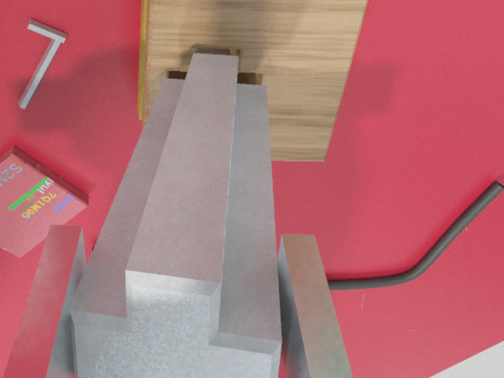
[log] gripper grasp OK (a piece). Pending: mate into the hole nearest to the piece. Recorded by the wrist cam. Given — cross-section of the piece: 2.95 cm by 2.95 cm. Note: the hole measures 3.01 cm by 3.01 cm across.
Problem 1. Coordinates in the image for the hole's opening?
(214, 90)
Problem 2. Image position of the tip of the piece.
(213, 99)
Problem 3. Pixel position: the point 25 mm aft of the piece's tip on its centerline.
(206, 143)
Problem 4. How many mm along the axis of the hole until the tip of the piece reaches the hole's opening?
12.1 mm
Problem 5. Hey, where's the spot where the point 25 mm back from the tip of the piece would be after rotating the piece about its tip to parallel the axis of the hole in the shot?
(227, 157)
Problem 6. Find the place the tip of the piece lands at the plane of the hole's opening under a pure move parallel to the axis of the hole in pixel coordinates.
(208, 77)
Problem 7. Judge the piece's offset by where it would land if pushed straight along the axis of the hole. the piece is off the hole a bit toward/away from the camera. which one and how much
toward, 5.2 mm
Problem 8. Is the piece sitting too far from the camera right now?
No
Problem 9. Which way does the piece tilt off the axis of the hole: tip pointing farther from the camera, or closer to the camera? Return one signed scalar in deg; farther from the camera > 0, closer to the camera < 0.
12
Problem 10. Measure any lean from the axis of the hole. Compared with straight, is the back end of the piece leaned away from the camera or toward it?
Toward the camera
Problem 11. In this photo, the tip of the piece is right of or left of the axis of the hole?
Left
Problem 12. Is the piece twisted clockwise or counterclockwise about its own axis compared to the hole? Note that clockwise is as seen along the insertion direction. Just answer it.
Counterclockwise
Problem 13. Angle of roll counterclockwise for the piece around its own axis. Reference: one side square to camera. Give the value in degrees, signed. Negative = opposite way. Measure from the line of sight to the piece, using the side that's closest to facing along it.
6
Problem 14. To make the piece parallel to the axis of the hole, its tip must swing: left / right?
Left
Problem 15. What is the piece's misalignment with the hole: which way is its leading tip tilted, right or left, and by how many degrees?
Right, 10 degrees
